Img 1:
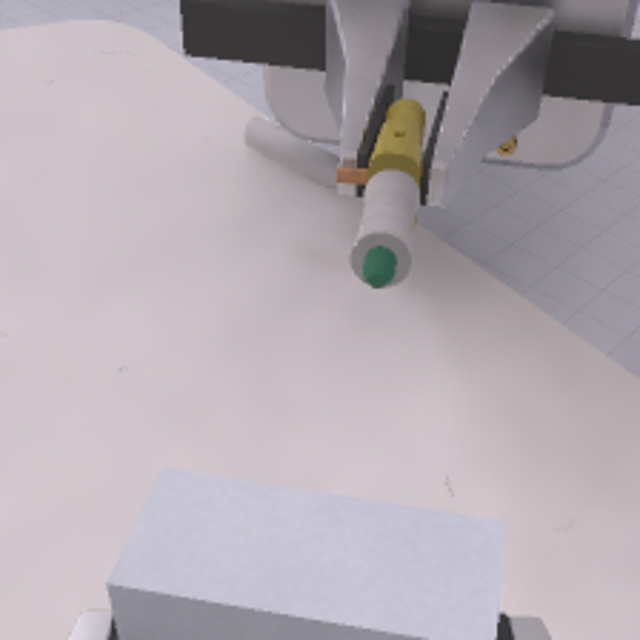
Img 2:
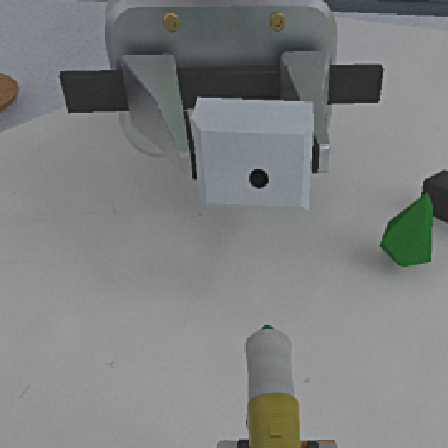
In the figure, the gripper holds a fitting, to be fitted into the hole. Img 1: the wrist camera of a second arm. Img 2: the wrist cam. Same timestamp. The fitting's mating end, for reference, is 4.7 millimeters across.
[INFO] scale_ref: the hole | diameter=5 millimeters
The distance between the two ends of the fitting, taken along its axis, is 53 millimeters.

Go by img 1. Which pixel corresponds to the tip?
(377, 281)
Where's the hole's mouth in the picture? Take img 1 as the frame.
(319, 577)
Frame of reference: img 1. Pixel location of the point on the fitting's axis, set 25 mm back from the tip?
(392, 195)
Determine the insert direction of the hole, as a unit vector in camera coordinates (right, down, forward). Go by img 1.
[-0.19, 0.72, -0.67]
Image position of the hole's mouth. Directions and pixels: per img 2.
(258, 178)
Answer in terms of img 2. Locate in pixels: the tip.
(267, 329)
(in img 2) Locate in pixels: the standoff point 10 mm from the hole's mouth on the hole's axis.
(257, 197)
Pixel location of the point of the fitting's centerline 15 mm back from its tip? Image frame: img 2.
(270, 382)
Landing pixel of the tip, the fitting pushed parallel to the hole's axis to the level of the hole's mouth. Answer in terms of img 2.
(273, 188)
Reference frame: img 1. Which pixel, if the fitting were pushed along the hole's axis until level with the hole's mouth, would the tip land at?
(280, 587)
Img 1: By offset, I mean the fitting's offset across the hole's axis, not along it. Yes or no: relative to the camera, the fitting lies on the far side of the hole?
Yes
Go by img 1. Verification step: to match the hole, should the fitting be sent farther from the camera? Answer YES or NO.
NO
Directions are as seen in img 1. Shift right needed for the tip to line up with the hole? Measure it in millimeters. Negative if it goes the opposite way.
3.5
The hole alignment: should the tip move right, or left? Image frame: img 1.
Right
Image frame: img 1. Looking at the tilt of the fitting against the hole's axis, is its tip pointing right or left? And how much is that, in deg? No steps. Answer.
4° right
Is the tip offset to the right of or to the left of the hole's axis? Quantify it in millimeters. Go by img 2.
4.2 mm right
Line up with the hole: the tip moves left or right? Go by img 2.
Left
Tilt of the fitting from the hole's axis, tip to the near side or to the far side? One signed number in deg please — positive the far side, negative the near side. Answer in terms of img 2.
1
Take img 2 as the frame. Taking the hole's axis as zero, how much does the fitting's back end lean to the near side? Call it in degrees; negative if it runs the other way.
1
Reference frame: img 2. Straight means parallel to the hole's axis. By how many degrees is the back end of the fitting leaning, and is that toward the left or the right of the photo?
4°, toward the right.
